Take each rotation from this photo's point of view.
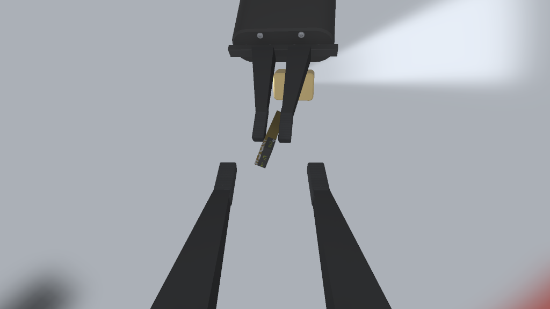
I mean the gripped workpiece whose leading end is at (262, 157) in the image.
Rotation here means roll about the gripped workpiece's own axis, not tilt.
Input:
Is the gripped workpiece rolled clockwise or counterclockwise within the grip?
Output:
clockwise
